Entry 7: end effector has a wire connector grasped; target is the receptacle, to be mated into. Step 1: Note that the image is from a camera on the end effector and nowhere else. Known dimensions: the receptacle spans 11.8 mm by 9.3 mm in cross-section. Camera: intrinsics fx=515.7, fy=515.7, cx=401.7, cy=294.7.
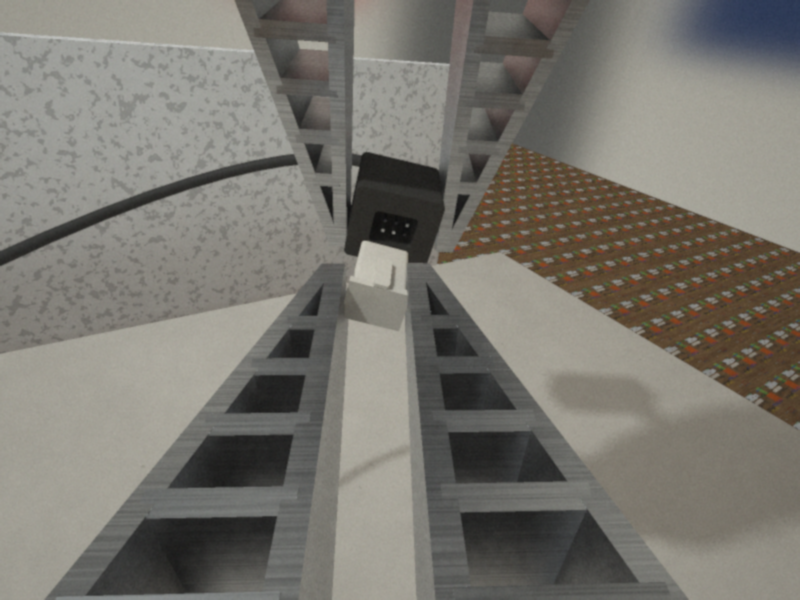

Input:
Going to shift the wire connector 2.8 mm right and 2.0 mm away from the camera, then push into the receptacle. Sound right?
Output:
No. Tilt the wire connector's tail end 3 degrees right and 4 degrees away from the camera, pivoting on its tip. Then make that move, and push it straight in.

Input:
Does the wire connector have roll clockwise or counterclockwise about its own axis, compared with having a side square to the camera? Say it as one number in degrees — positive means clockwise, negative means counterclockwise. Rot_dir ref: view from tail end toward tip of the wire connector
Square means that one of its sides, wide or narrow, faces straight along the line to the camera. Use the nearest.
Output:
7

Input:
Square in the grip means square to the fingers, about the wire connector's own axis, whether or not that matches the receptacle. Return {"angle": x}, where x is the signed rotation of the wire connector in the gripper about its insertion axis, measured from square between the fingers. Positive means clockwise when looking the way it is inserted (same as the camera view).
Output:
{"angle": 15}

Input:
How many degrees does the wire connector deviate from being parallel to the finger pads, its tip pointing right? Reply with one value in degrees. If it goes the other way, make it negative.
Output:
4
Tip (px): [381, 261]
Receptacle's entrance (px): [393, 230]
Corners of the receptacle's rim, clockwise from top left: [375, 210], [419, 219], [410, 249], [367, 240]
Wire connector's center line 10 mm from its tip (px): [378, 282]
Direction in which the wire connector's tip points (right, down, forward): [0.03, -0.52, 0.85]
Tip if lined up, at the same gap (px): [393, 268]
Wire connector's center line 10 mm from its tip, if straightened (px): [380, 285]
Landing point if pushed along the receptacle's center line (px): [383, 223]
